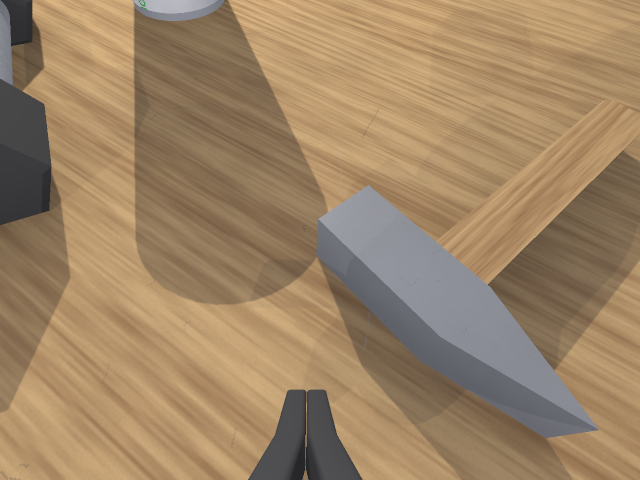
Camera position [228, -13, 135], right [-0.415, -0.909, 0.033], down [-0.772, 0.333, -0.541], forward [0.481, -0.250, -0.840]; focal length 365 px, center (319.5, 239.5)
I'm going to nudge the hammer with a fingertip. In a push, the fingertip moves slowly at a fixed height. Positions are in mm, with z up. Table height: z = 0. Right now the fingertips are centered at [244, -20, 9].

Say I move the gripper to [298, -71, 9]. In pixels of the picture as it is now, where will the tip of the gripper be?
[365, 225]

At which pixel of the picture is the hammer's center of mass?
[430, 281]

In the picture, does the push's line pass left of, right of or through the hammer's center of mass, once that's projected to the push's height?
Left of it

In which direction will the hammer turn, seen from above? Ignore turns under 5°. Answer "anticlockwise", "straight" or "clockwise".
clockwise
